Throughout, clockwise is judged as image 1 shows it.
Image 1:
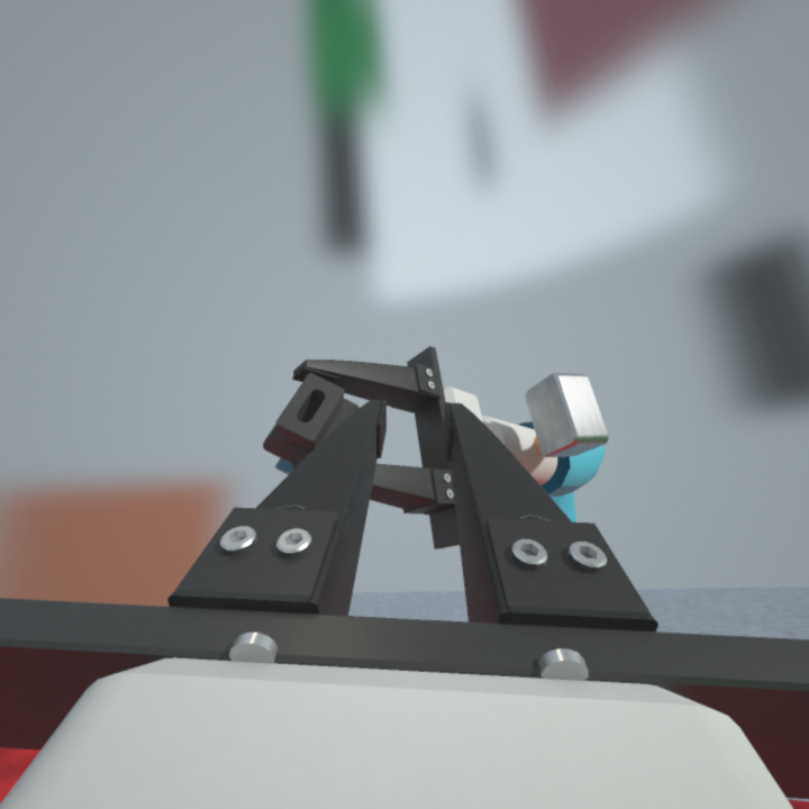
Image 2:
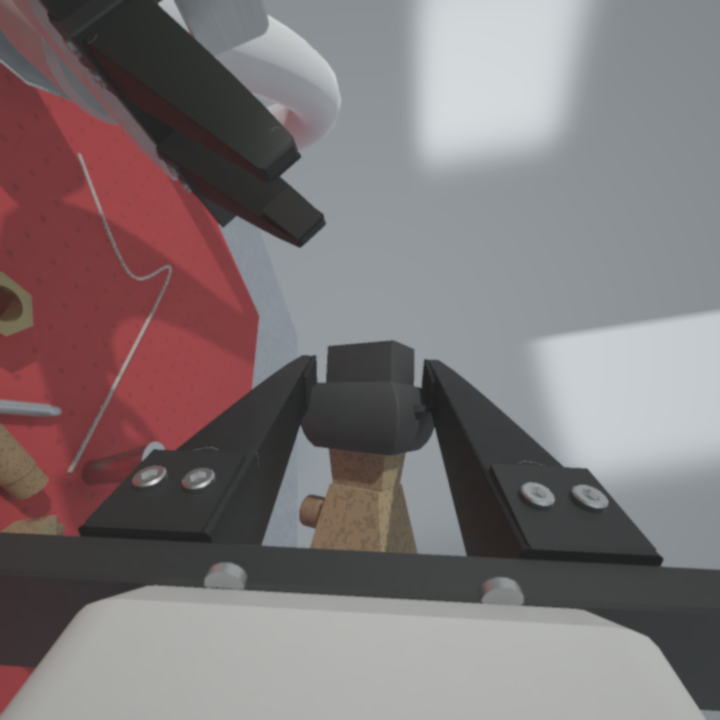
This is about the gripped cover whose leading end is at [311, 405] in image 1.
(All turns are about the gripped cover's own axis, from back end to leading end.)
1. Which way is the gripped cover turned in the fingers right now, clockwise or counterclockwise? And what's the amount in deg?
clockwise, 31°
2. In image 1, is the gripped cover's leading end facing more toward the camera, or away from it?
toward
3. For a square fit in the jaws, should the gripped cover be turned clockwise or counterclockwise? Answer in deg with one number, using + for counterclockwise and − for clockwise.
31
